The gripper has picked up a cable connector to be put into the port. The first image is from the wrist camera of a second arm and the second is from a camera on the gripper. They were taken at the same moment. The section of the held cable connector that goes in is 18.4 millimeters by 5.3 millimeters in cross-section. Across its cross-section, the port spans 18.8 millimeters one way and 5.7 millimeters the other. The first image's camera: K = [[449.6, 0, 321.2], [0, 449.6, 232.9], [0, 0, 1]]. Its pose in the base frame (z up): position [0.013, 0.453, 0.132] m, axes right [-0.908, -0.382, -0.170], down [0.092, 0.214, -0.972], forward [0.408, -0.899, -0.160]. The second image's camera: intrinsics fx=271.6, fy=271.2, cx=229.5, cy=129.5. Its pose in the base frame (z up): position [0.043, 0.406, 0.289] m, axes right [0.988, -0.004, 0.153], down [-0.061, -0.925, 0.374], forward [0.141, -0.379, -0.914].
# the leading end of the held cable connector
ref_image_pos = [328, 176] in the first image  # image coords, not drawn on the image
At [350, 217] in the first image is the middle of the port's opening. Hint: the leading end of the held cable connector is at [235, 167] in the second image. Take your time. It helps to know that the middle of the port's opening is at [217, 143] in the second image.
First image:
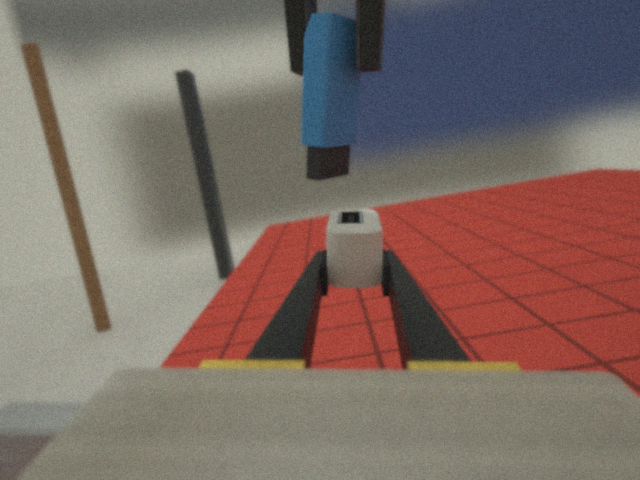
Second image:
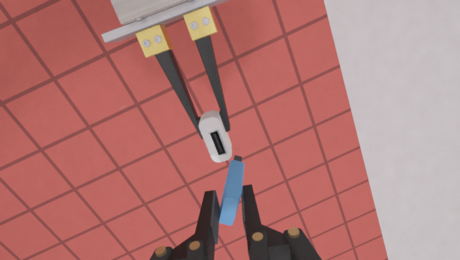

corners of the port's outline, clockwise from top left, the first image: [342, 212], [359, 211], [360, 223], [340, 223]
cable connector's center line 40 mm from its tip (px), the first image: [334, 51]
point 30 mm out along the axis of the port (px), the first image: [349, 117]
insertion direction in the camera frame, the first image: [0.03, 0.98, 0.22]
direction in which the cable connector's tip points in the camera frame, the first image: [-0.04, 0.96, 0.29]
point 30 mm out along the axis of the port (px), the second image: [215, 163]
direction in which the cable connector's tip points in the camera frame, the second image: [0.09, -0.35, 0.93]
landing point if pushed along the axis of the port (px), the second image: [235, 159]
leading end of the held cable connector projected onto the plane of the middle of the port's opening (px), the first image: [329, 208]
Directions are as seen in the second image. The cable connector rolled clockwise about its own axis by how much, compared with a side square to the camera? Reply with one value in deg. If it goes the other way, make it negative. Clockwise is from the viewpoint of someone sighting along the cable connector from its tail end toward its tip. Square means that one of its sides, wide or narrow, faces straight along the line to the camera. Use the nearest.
4.4
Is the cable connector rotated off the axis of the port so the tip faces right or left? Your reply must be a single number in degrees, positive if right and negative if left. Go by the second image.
5.4
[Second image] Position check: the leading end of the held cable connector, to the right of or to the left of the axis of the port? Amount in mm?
right, 13 mm
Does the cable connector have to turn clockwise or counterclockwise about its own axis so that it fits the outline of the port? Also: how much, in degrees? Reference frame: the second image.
counterclockwise, 30.6 degrees
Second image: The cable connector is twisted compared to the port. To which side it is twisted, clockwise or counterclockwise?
Clockwise
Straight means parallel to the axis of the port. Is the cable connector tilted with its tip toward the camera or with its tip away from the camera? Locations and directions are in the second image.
It's tilted 1.9° with its tip away from the camera.
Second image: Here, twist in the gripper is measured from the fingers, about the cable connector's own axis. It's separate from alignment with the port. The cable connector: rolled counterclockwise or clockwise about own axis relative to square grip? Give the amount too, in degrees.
clockwise, 22.2 degrees
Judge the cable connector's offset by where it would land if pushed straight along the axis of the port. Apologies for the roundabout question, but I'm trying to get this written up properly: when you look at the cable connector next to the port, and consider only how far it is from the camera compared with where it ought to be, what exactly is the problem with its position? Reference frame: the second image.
It's too far from the camera
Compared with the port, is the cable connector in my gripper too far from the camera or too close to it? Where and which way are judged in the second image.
It's too far from the camera.
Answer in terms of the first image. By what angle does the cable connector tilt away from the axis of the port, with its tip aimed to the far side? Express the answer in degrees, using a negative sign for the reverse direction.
3.8
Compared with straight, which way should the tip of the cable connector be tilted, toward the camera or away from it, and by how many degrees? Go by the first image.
Toward the camera, 3.8°
